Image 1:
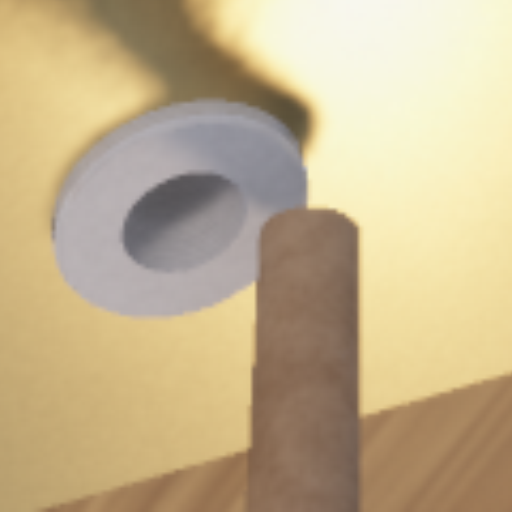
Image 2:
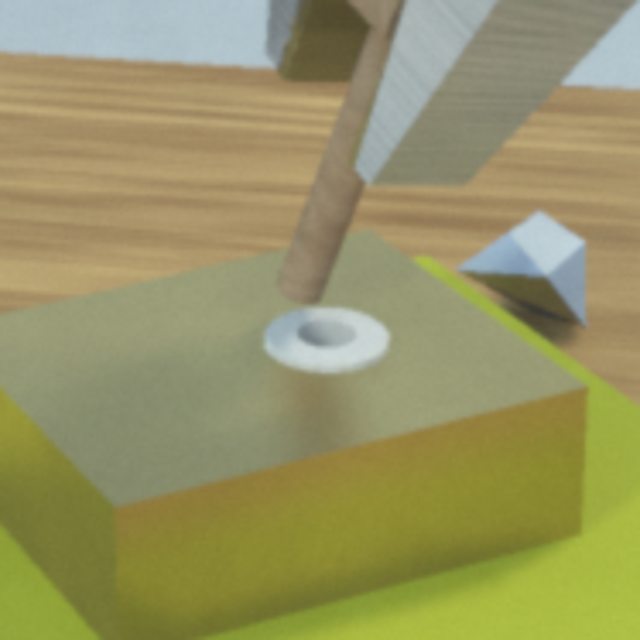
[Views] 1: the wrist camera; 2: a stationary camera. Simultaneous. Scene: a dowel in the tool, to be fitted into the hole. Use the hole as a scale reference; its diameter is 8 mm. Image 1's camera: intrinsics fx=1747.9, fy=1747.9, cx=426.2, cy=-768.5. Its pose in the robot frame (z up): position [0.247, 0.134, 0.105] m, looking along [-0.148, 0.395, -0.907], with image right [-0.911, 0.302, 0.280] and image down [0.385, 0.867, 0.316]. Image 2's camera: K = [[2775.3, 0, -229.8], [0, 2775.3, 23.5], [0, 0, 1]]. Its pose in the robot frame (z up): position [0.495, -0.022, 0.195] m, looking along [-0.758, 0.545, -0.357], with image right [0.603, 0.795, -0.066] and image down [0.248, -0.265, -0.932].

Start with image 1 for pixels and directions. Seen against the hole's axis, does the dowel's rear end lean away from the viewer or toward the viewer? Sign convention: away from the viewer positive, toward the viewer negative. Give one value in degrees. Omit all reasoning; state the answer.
10

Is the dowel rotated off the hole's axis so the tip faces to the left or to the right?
right

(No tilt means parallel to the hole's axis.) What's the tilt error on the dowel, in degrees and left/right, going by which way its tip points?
15° right

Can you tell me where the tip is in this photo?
[310, 235]

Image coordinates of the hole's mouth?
[185, 222]

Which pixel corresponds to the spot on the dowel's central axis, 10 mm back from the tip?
[306, 408]

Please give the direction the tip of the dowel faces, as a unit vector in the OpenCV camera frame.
[-0.03, -0.51, 0.86]

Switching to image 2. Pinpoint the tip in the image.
[299, 290]

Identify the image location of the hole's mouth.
[326, 333]

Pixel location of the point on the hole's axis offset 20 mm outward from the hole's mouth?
[327, 197]

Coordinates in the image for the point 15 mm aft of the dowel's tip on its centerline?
[332, 200]

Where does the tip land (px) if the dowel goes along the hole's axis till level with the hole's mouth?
[299, 311]

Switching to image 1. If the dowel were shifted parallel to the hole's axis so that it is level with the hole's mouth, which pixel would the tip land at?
[299, 194]
